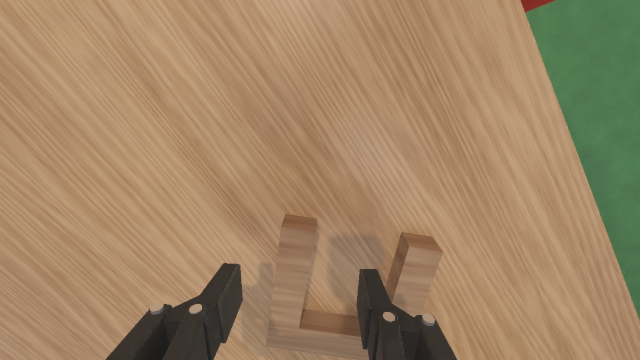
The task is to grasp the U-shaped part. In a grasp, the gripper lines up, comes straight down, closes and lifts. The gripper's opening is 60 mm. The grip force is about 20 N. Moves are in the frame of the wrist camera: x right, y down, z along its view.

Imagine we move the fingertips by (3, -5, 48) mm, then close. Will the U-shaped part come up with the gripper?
Yes

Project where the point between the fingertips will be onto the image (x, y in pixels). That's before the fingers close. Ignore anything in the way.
(308, 250)

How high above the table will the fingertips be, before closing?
6 mm

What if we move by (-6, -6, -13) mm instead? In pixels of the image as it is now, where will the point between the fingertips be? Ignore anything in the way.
(283, 283)

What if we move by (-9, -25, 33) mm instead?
(289, 225)

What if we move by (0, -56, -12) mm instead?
(297, 175)
